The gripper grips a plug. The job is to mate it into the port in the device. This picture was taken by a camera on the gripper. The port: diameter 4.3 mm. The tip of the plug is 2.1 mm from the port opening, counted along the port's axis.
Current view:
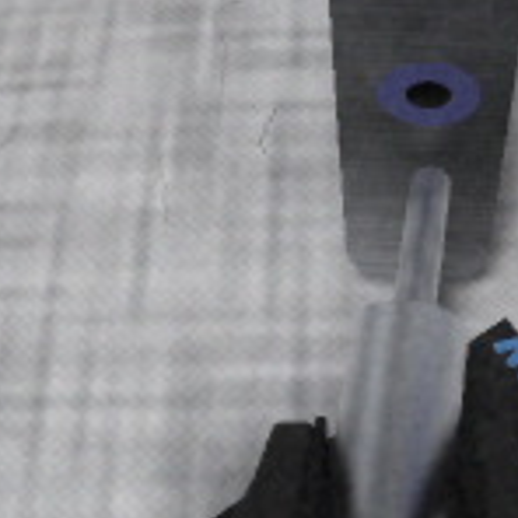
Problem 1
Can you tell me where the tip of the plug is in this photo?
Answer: [431, 175]

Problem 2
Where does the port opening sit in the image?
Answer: [428, 95]

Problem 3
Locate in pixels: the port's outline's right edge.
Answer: [451, 96]

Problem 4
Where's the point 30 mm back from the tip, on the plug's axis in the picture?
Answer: [394, 450]

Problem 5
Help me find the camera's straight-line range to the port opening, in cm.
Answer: 10.3 cm

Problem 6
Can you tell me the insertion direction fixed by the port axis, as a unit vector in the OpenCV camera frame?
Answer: [0.05, -0.92, 0.38]

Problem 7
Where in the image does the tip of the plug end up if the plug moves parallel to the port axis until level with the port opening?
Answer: [432, 158]

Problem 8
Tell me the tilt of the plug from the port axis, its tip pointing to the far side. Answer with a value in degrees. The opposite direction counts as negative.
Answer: 3.5

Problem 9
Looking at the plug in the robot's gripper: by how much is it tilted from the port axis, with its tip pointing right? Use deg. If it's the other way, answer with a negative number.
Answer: 4.5

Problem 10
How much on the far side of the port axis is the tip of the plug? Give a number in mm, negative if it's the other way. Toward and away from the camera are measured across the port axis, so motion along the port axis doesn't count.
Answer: 10

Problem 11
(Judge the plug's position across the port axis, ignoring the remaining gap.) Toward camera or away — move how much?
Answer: 10 mm toward the camera.

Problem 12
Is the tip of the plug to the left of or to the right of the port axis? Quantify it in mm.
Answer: Right, 1 mm

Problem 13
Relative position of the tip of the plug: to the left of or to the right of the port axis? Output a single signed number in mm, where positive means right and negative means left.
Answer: 1
